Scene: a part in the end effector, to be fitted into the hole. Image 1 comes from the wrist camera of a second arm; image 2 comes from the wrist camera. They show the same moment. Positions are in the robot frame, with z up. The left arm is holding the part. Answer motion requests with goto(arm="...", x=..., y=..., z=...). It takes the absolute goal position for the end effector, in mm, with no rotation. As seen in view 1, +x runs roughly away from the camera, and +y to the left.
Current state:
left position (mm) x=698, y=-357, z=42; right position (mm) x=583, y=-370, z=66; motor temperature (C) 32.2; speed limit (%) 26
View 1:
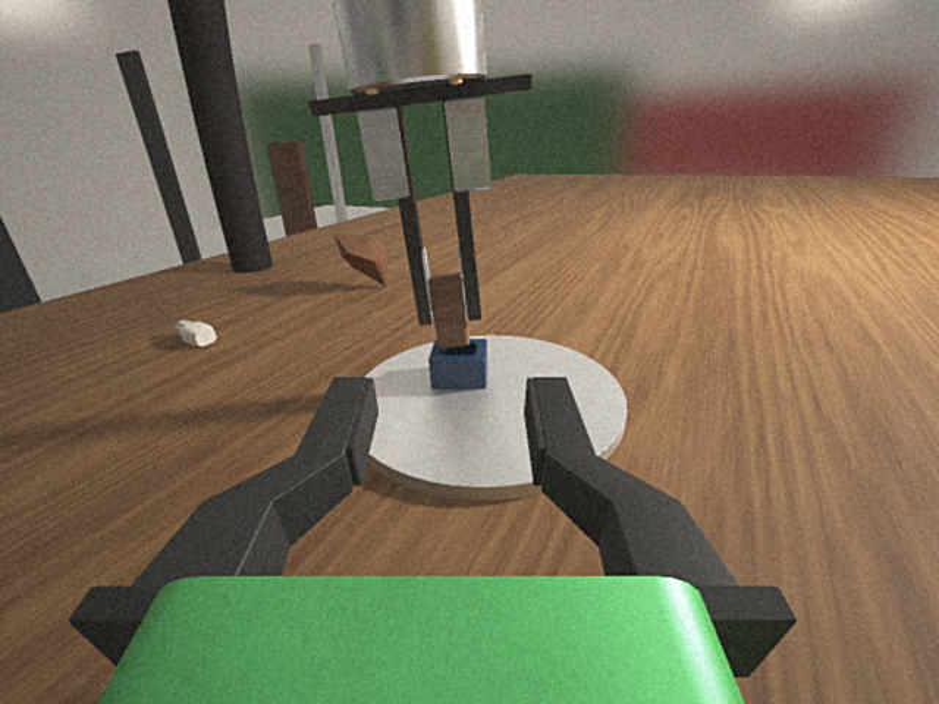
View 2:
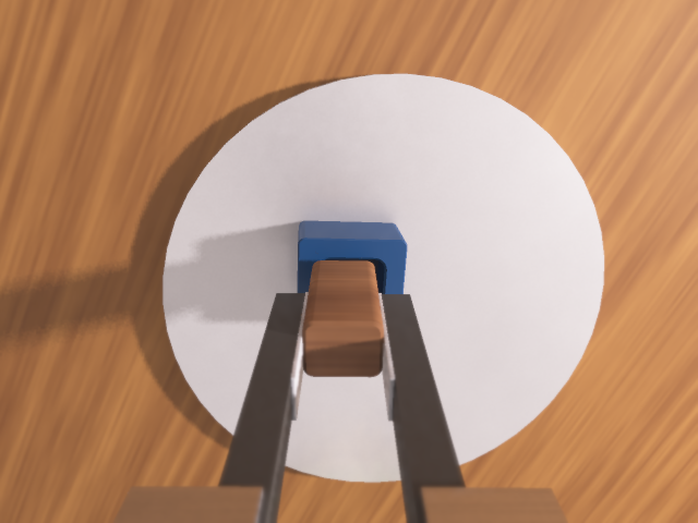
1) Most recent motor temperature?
32.2 C

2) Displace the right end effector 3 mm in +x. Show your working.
Now at x=583, y=-370, z=66
Move by x=3, y=0, z=0
x: 583 + 3 = 586
y: -370 + 0 = -370
z: 66 + 0 = 66
So: goto(arm="right", x=586, y=-370, z=66)
